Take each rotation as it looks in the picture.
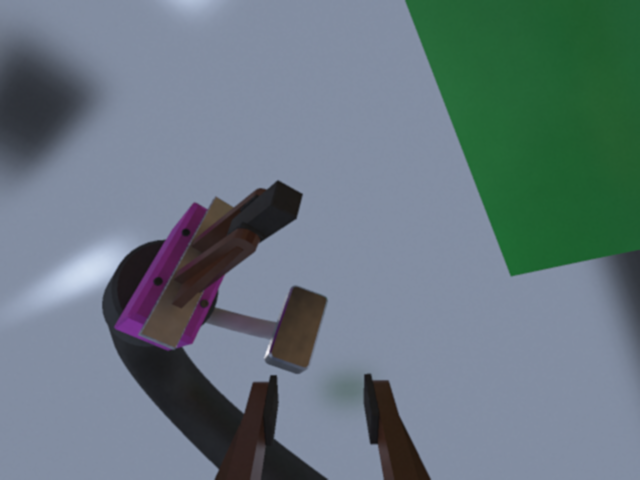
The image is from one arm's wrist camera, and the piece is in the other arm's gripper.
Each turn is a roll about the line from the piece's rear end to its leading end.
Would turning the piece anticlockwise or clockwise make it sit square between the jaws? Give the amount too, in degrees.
clockwise, 6 deg

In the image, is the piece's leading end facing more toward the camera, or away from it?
toward

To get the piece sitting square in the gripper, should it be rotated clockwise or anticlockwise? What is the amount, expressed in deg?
clockwise, 6 deg
